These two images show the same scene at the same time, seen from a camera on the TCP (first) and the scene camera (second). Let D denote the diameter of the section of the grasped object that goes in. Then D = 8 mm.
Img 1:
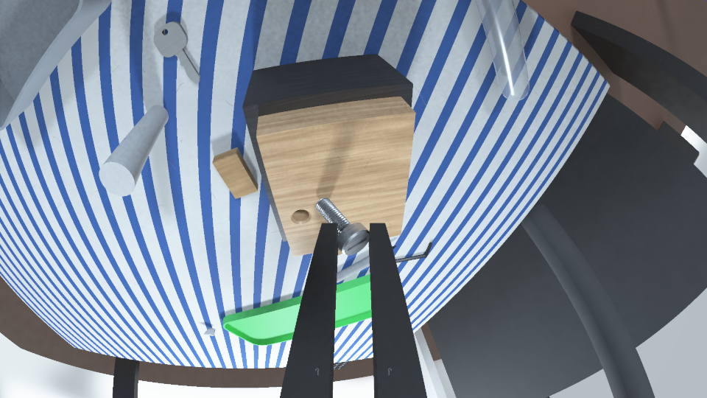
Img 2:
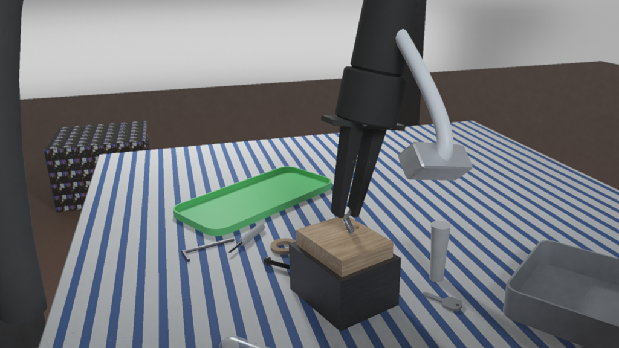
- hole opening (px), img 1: [301, 217]
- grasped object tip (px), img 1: [322, 203]
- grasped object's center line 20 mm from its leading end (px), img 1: [344, 229]
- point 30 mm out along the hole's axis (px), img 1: [308, 264]
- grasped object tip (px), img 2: [351, 231]
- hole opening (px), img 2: [355, 227]
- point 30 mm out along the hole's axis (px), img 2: [355, 202]
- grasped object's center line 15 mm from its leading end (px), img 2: [347, 221]
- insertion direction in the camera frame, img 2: [0.01, 0.93, 0.36]
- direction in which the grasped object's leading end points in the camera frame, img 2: [0.34, 0.80, 0.49]
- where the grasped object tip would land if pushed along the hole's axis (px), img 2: [351, 232]
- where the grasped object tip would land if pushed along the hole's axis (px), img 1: [321, 201]
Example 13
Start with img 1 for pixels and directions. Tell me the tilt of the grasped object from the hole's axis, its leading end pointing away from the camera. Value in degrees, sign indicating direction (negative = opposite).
-2
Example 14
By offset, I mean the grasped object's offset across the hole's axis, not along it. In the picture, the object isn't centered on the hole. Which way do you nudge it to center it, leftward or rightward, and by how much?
Leftward, 12 mm
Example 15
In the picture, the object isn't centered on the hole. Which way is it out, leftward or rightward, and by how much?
Rightward, 12 mm
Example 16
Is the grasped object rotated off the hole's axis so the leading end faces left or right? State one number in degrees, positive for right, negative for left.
-22
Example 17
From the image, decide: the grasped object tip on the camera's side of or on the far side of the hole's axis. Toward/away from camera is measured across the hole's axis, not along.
camera's side
